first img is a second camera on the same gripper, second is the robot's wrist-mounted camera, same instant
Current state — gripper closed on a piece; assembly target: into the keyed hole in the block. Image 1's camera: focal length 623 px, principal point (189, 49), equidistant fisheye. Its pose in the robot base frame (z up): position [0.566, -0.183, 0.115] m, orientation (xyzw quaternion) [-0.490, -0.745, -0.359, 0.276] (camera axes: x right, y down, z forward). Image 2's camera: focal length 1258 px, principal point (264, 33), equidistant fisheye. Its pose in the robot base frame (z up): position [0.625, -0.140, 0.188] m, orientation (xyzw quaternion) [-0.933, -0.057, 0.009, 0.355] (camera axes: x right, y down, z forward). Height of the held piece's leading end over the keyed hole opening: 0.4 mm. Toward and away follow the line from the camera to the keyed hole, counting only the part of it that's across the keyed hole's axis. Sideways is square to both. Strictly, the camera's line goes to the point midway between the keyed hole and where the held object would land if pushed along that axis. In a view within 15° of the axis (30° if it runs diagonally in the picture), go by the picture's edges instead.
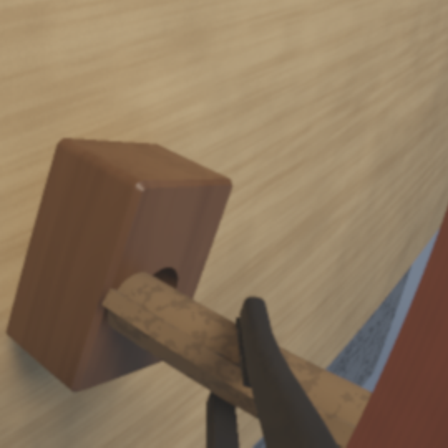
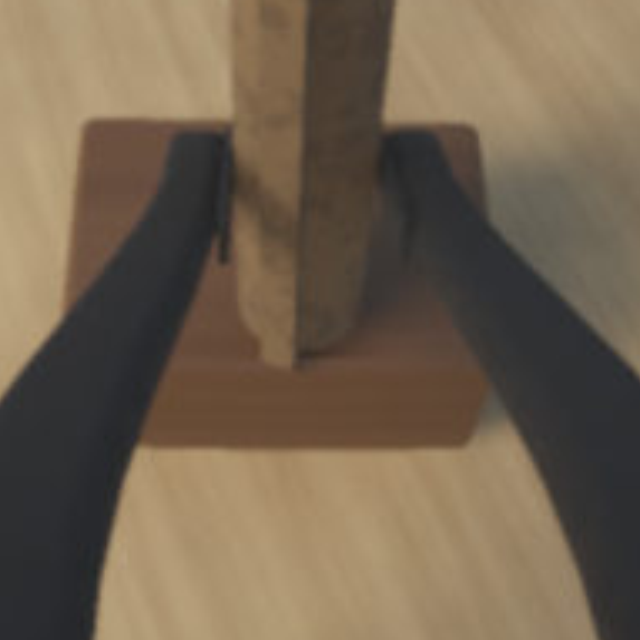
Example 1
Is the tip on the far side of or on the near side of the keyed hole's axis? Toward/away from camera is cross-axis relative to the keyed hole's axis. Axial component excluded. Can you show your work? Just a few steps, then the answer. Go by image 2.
Image 2: tip at (299, 297), keyed hole at (301, 232)
Image 1: tip at (131, 301), keyed hole at (156, 295)
Let g be the gap along the axis, d the offset away from image 2's camera, and s the offset to the right in image 2
s ≈ 0.7 mm
In image 2 it looks -9.4 mm out along the axis: 0.54 g + 0.84 d = -9.4
In image 1 it looks -4.6 mm out along the axis: 0.88 g + 0.44 d + 0.18 s = -4.6
Solving: g = 0.3 mm, d = -11.4 mm
Answer: Near side
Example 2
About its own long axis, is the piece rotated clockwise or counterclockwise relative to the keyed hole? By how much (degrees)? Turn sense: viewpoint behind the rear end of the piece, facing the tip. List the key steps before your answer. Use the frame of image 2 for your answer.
Across its tip, its midline runs from (242, 282) to (357, 312)
Matched to the keyed hole, that would run from (239, 297) to (359, 297)
So it's rolled about 17° clockwise
Answer: Clockwise, 17 deg
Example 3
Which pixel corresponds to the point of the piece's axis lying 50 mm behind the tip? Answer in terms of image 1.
(295, 396)
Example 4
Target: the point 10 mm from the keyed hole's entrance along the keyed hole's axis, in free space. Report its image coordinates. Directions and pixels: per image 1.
(184, 312)
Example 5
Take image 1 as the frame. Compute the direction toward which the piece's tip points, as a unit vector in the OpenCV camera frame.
[-0.77, -0.24, 0.59]
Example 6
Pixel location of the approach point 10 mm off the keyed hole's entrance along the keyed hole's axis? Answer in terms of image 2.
(304, 194)
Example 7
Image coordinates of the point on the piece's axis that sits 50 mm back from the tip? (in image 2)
(309, 73)
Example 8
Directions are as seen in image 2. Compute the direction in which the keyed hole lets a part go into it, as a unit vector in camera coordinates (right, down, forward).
[-0.02, 0.66, 0.75]
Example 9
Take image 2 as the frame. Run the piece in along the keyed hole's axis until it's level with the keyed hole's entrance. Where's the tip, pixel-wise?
(299, 298)
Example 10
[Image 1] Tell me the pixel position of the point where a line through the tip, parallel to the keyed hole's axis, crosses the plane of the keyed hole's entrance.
(130, 300)
